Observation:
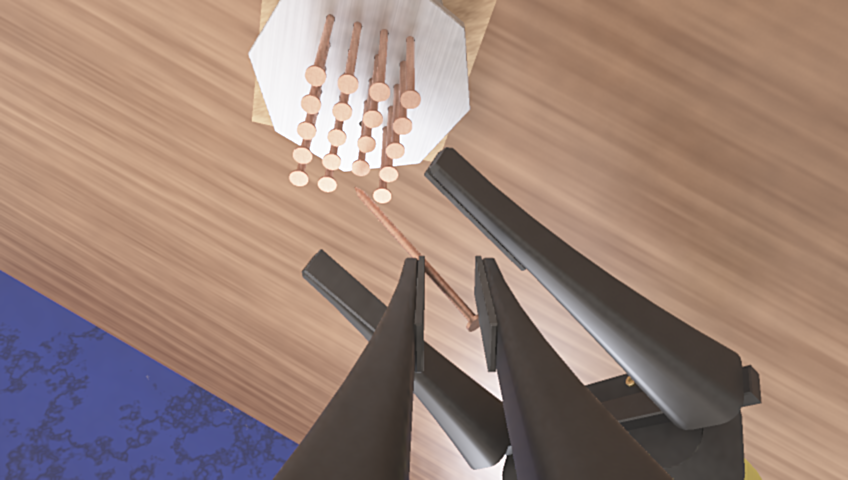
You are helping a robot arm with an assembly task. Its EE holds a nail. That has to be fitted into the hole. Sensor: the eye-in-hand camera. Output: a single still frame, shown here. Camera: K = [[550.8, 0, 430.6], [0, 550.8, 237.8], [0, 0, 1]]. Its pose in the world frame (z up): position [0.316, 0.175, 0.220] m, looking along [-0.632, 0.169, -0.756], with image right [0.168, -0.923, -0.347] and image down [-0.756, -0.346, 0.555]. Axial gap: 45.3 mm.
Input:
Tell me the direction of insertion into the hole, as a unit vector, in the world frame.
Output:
[0.05, 0.39, -0.92]
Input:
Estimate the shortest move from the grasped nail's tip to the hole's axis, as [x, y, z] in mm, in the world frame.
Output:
[-3.0, 0.0, -0.2]
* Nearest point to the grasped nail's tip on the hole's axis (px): (354, 194)
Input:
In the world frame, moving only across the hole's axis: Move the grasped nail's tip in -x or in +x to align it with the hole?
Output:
-x
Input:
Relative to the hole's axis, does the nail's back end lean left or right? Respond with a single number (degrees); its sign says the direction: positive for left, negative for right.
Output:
-34.6
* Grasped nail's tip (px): (355, 187)
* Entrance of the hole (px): (362, 123)
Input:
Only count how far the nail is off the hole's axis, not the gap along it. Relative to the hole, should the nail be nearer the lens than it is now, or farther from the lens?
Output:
Farther
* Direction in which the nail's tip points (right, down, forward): [-0.58, -0.62, 0.52]
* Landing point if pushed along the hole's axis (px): (363, 117)
